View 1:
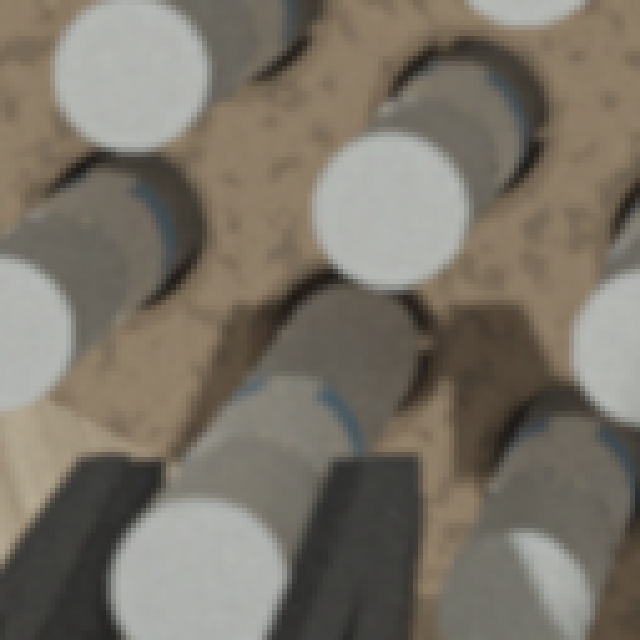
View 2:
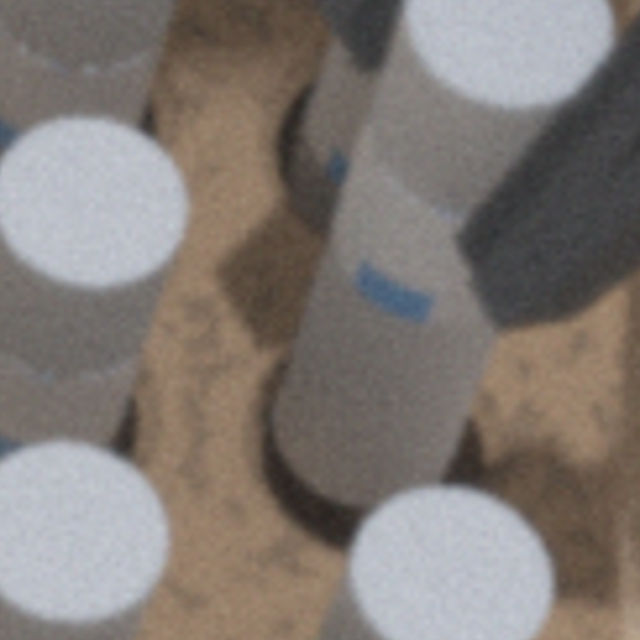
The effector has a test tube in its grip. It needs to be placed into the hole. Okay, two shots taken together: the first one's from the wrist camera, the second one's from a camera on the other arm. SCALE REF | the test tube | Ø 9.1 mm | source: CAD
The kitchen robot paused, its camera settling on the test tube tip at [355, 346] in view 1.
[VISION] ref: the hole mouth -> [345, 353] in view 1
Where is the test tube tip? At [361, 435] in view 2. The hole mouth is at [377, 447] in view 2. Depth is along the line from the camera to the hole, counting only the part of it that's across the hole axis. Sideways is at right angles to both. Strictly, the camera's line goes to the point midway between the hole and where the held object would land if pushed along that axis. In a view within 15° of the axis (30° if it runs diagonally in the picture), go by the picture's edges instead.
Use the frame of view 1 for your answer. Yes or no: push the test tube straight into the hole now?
No. Tilt the test tube's rear end 2° to the left, pivoting on its tip. Then push it straight in.
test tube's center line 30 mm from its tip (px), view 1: [239, 523]
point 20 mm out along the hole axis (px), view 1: [260, 464]
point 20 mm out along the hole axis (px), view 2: [457, 255]
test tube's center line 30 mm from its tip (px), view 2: [474, 118]
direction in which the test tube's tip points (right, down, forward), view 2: [-0.02, 0.49, 0.87]
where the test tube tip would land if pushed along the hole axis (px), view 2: [360, 438]
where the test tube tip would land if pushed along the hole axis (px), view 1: [356, 344]

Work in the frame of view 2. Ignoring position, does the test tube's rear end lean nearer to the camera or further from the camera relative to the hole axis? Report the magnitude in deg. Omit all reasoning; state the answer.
further, 1°
